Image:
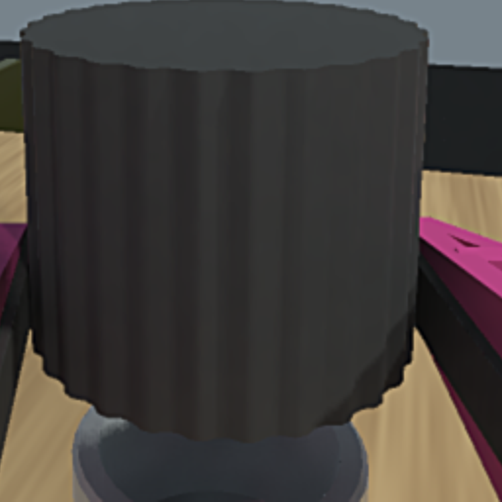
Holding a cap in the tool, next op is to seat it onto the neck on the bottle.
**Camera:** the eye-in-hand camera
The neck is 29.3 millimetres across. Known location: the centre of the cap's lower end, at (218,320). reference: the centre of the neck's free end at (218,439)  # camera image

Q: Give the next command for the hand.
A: It's lined up and straight, so slide it straight on.

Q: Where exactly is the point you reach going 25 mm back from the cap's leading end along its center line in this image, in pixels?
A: (219,72)

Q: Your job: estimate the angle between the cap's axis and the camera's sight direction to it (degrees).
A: 61 deg

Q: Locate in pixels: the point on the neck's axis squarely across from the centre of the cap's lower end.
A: (218,323)

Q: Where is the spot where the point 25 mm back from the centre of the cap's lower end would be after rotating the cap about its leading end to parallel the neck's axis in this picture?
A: (219,72)

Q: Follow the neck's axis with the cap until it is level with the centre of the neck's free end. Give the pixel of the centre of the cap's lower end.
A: (217,436)

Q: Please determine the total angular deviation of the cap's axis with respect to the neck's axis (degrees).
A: 0 deg
